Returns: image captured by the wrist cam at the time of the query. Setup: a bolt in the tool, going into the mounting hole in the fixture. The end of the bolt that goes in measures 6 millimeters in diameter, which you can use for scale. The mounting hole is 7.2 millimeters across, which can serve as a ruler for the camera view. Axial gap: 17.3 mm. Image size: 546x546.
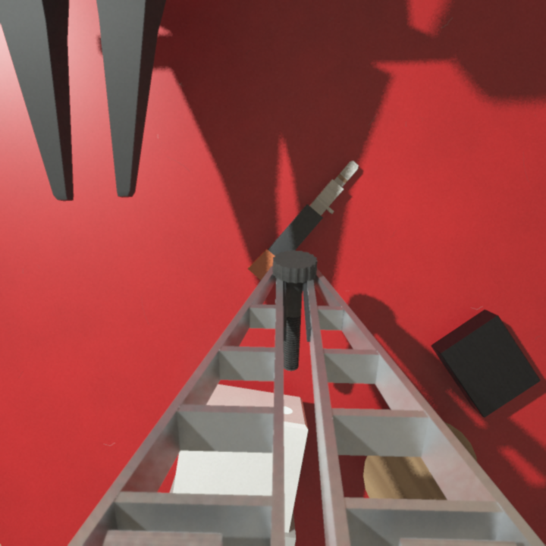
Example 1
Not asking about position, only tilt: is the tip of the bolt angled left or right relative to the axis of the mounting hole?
Right
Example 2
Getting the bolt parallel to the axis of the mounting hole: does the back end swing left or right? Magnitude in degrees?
Right, 6 degrees
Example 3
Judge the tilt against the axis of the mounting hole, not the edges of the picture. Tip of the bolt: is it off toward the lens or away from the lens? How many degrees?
Away from the lens, 20°
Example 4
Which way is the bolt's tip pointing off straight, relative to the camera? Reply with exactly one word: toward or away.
away
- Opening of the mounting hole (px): [282, 409]
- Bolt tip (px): [290, 366]
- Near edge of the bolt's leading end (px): [290, 371]
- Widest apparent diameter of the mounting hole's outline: 20 px
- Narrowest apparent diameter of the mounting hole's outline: 7 px
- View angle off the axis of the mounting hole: 68 degrees
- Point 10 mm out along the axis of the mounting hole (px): [287, 383]
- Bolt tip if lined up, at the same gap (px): [290, 364]
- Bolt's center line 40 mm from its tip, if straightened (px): [310, 256]
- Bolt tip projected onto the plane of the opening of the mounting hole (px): [282, 412]
